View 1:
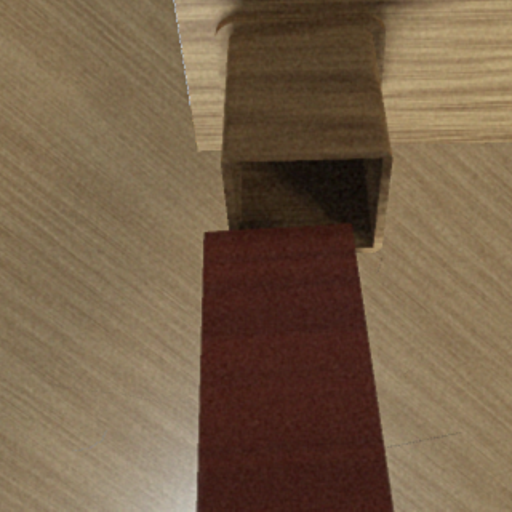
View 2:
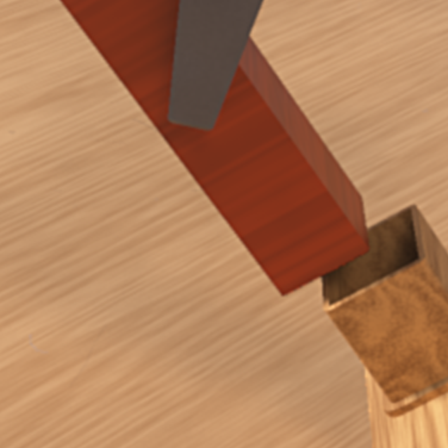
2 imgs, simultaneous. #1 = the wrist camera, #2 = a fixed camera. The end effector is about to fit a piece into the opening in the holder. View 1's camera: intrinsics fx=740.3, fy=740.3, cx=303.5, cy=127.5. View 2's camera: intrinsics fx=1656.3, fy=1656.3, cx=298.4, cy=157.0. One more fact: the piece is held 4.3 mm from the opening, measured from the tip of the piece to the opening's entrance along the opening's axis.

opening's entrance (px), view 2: (370, 256)
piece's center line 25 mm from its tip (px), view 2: (257, 154)
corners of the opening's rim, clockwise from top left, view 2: (325, 254), (411, 208), (419, 259), (329, 306)
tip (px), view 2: (324, 248)
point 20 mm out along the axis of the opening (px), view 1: (313, 338)
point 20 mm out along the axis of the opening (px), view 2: (317, 179)
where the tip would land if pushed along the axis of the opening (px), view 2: (335, 264)
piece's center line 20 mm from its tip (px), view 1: (287, 402)
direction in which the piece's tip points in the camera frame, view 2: [0.52, 0.74, 0.43]
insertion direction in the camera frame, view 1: [-0.04, -0.71, 0.70]
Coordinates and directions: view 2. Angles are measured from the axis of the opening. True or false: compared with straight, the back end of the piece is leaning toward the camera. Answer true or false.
true
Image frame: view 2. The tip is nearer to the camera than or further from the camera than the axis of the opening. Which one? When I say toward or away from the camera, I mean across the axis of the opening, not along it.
further
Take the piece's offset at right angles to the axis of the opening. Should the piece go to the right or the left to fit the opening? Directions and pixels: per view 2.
It should go to the right.
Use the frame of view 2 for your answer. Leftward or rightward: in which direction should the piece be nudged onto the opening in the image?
Rightward
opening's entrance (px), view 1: (307, 207)
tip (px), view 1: (279, 266)
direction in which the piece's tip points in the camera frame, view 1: [-0.07, -0.71, 0.70]
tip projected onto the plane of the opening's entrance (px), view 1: (279, 241)
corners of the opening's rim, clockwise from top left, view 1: (230, 162), (383, 157), (373, 247), (240, 251)
